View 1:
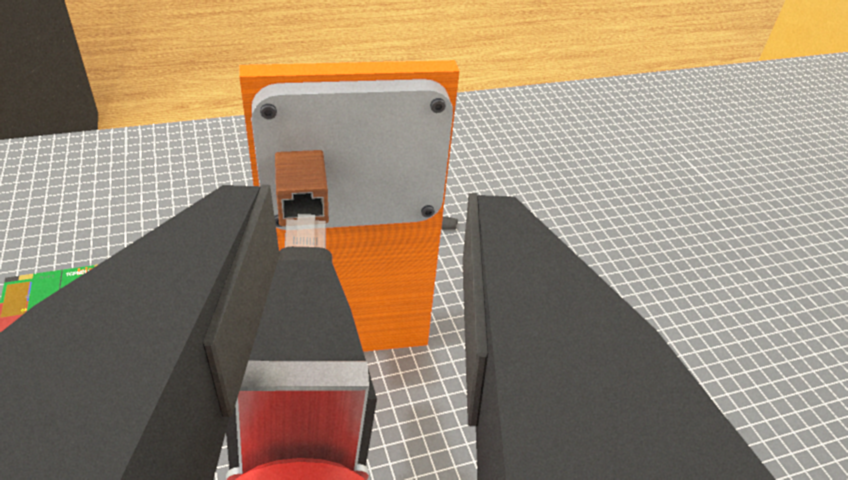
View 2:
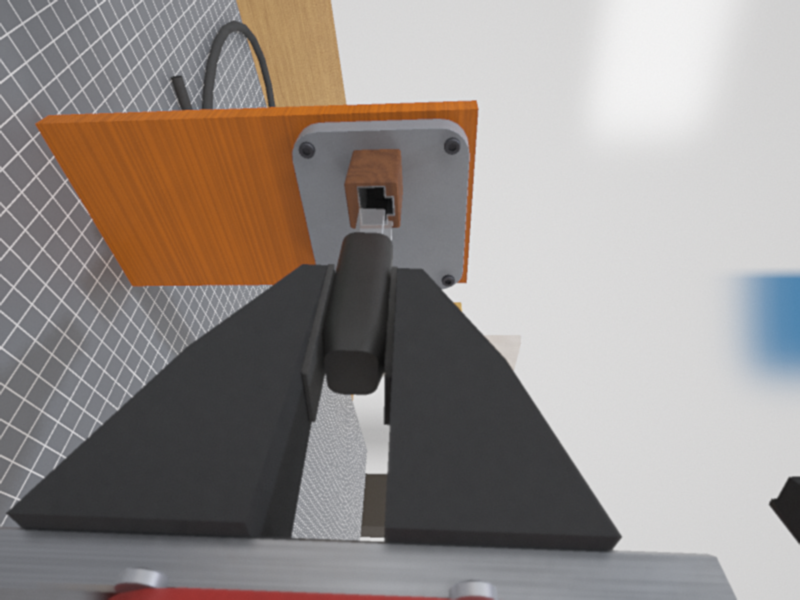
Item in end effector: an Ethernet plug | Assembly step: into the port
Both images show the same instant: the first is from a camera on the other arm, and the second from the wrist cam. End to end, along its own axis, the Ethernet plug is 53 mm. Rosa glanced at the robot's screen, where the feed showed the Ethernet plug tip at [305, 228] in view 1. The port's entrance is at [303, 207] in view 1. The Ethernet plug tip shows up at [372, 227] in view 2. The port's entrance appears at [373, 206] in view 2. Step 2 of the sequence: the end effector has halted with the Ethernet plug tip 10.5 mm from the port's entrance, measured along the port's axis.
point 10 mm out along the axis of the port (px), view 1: [304, 228]
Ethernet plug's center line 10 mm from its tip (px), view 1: [305, 249]
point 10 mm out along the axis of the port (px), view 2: [369, 225]
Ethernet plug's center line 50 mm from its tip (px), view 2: [353, 362]
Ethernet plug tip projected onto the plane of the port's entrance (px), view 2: [375, 207]
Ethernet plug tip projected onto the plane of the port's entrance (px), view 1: [304, 206]

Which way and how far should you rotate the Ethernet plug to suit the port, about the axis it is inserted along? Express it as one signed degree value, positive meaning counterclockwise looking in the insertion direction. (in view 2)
+5°

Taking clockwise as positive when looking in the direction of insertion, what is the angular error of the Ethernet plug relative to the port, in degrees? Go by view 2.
5°

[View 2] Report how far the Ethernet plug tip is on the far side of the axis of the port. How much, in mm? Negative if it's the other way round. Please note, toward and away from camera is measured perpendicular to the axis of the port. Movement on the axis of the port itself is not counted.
0.2

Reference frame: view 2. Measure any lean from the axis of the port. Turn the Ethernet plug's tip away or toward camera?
toward

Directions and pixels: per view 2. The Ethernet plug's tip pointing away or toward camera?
away
